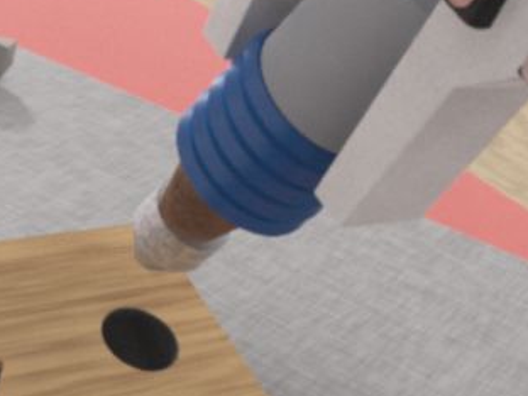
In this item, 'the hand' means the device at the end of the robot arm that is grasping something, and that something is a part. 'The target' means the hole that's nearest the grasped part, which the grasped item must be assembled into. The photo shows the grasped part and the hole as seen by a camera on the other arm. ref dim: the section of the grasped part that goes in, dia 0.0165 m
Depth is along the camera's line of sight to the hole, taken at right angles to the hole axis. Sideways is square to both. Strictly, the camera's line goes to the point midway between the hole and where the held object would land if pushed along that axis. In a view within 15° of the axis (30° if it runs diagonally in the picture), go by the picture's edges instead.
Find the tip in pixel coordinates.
(148, 255)
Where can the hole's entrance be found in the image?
(140, 339)
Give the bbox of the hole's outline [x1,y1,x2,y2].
[103, 309, 176, 369]
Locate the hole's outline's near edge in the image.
(126, 362)
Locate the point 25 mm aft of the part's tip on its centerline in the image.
(227, 183)
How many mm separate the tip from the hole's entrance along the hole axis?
21.0 mm
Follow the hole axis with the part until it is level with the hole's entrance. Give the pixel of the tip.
(109, 322)
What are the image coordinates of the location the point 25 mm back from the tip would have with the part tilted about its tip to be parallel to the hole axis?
(205, 158)
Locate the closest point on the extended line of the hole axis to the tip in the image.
(182, 272)
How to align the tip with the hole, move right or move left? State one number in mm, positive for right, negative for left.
7.5
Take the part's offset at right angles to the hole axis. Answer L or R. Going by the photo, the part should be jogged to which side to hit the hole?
R
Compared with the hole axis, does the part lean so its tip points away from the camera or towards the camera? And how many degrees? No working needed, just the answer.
6 degrees away
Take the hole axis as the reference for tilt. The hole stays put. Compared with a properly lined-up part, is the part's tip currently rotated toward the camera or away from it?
The tip is rotated 6° away from the camera.
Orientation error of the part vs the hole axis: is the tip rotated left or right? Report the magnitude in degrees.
13 degrees left
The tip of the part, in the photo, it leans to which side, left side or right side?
left
